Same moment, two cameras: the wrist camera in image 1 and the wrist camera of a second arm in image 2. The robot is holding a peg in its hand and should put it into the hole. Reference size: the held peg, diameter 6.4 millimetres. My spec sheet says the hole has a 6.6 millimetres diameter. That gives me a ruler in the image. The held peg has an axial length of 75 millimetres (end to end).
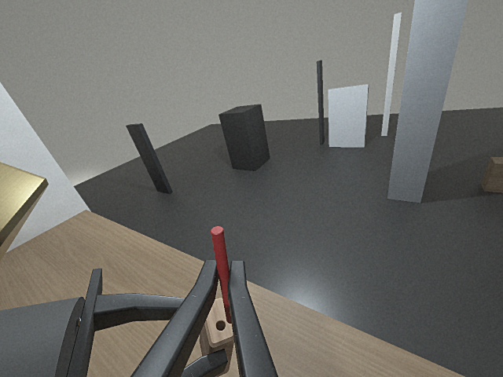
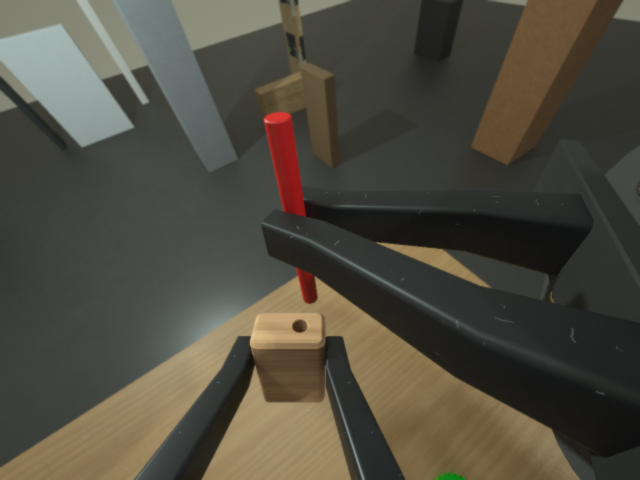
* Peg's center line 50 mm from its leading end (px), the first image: (222,265)
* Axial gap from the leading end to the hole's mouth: 12.1 mm

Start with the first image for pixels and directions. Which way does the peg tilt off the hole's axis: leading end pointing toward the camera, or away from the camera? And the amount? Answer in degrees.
Away, 1°

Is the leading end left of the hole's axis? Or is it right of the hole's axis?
Right

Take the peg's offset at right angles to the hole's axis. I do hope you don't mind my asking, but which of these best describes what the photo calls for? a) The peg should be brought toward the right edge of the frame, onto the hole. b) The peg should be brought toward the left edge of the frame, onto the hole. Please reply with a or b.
b
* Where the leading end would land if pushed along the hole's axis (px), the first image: (229,329)
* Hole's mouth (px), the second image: (300,325)
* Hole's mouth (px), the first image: (220,325)

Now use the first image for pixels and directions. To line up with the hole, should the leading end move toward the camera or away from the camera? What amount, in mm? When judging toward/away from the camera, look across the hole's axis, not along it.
Away, 1.9 mm

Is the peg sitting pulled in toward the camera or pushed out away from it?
Pulled in toward the camera, 1.9 mm.
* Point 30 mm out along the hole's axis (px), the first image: (224,297)
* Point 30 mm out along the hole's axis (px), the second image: (296,274)
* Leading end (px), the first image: (231,318)
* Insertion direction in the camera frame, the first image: [-0.14, 0.88, 0.45]
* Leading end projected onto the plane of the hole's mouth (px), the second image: (311,316)
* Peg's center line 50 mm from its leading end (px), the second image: (293,203)
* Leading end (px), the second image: (310,297)

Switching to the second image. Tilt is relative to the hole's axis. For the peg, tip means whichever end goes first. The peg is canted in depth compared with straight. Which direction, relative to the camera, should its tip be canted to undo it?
Toward the camera
